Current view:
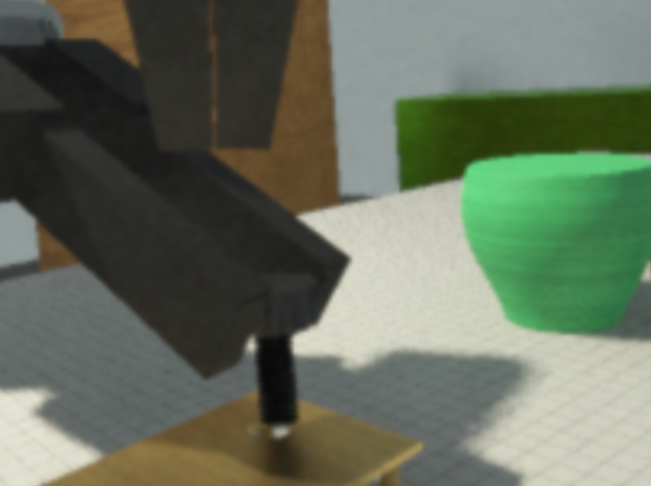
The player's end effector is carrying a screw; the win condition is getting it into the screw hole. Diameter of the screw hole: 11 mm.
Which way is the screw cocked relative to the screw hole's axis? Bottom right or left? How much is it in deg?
0°

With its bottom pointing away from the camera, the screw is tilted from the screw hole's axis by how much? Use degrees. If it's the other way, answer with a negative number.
-2

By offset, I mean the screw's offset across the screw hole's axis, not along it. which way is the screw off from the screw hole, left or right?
right

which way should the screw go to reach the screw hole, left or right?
left

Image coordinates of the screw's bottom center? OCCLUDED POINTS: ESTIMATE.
(279, 419)

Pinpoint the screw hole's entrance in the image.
(270, 427)

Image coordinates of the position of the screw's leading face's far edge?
(279, 412)

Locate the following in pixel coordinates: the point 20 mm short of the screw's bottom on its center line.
(273, 339)

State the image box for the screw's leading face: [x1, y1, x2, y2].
[260, 412, 299, 427]

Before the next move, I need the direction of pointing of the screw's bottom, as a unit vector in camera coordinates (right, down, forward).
[0.08, 0.99, 0.07]

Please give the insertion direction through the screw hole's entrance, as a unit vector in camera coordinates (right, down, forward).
[0.08, 0.99, 0.11]

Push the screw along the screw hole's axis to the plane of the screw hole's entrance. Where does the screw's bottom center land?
(280, 431)

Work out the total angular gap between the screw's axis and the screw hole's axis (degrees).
2
